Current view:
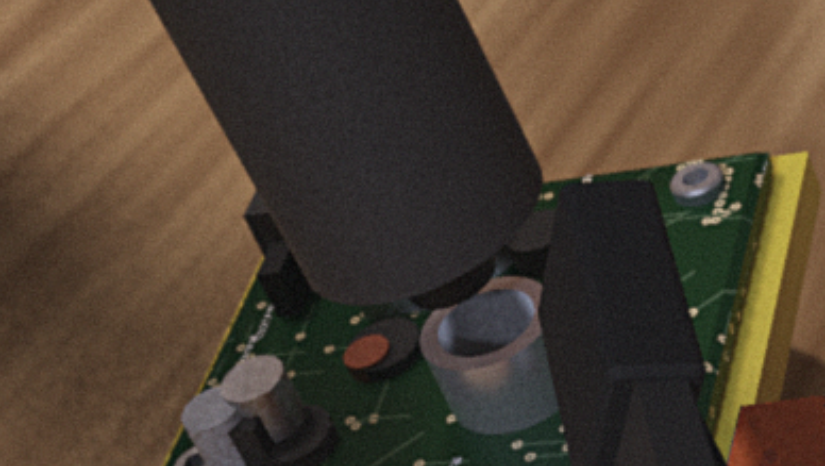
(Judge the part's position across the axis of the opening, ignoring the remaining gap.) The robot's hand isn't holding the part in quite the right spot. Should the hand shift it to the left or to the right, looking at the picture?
It should shift it to the right.
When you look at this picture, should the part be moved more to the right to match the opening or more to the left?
right
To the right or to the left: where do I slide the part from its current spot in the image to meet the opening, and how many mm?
To the right, 1.0 mm
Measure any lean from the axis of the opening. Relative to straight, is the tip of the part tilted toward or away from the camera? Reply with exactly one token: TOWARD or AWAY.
TOWARD
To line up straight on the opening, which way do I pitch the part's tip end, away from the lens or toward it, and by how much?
Away from the lens, 3°
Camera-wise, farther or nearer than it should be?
Nearer
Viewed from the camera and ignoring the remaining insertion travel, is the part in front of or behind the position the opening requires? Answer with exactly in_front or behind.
in_front
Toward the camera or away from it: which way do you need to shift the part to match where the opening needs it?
Away
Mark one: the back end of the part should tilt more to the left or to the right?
right
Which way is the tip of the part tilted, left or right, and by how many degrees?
Right, 2 degrees
